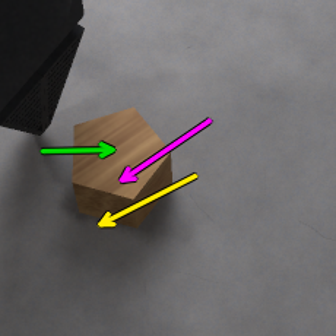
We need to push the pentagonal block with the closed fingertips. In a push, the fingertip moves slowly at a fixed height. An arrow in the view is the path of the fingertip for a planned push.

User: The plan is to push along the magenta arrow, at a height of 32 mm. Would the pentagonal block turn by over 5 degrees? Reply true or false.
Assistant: true

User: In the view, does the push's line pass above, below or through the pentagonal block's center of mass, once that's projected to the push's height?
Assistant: Below it

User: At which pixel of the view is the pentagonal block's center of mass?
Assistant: [119, 168]

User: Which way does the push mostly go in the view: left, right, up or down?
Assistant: left

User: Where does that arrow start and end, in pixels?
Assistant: From [209, 121] to [122, 180]
